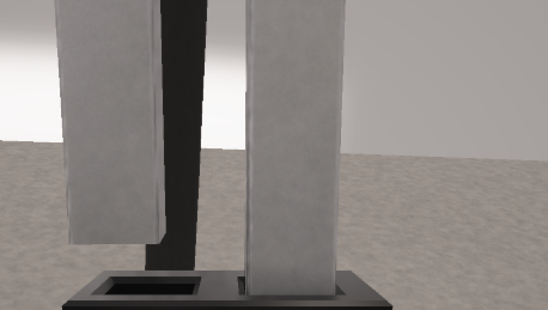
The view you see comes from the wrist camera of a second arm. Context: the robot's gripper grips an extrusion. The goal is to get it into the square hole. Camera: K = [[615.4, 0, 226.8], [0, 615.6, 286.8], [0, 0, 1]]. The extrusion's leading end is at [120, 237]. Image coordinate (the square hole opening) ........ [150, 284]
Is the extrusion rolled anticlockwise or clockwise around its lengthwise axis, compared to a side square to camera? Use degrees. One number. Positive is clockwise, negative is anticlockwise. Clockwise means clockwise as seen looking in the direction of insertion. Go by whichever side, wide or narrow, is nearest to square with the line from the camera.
+9

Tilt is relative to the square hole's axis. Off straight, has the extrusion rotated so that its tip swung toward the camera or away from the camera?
Away from the camera

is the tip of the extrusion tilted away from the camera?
yes

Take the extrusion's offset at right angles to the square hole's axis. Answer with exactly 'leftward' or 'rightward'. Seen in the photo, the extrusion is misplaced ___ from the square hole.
leftward
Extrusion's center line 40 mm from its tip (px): [112, 57]
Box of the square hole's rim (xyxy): [98, 277, 195, 293]
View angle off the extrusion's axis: 82°
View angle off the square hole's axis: 79°
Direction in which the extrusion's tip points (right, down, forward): [0.00, 0.97, 0.23]
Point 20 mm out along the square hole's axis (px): [148, 200]
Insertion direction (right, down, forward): [0.00, 0.98, 0.19]
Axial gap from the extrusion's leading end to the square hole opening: 11.3 mm
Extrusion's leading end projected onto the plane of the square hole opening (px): [121, 284]
